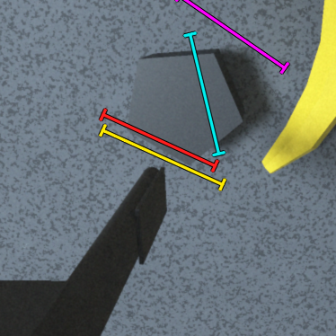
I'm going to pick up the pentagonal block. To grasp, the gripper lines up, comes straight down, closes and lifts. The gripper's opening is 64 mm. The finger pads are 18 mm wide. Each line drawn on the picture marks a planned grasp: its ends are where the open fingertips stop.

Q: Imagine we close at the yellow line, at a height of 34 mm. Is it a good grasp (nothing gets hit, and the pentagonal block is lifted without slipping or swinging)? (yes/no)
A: no
